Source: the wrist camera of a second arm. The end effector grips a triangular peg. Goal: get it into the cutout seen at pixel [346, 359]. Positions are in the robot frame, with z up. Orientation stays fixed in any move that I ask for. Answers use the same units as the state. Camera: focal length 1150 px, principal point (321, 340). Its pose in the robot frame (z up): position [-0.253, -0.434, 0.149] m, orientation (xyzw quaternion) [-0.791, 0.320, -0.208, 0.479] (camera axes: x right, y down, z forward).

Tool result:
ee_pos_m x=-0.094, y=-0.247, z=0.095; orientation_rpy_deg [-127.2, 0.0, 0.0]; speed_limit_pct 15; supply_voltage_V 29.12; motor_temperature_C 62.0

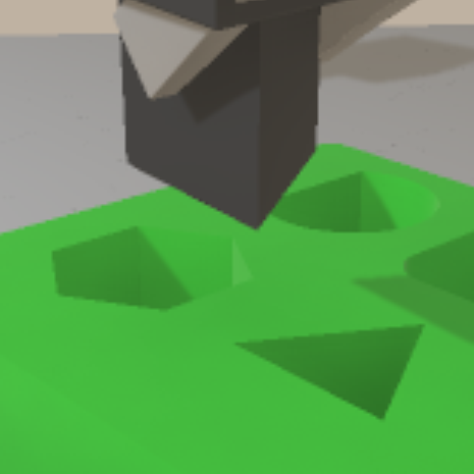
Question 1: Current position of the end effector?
x=-0.094, y=-0.247, z=0.095
